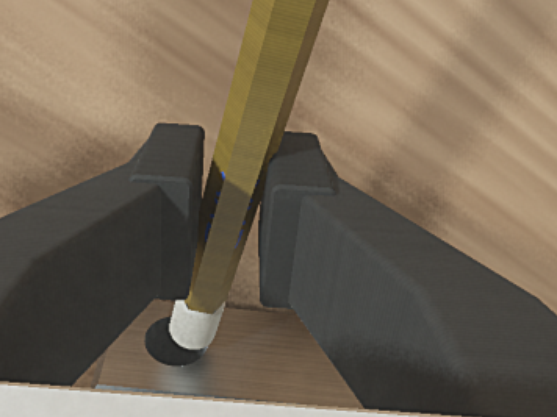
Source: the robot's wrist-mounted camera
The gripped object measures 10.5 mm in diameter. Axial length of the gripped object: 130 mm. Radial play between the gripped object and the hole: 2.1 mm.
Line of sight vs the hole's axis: 42°
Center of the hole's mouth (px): [176, 339]
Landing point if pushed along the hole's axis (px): [190, 344]
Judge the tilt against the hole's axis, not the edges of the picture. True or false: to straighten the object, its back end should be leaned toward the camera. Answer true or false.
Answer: false
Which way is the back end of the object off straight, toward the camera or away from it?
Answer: Toward the camera, by 7°.
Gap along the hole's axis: 0.004 m
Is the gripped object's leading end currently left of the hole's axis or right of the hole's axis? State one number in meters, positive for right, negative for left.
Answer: 0.003
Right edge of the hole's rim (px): [207, 343]
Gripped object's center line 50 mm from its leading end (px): [243, 158]
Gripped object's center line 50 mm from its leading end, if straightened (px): [216, 135]
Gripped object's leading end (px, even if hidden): [191, 331]
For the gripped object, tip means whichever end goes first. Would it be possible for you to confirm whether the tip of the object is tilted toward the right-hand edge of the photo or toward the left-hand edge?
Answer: It is tilted toward the left-hand edge.
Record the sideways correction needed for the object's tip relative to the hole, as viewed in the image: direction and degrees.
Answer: Right, 6°
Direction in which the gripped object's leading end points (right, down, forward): [-0.22, 0.79, 0.57]
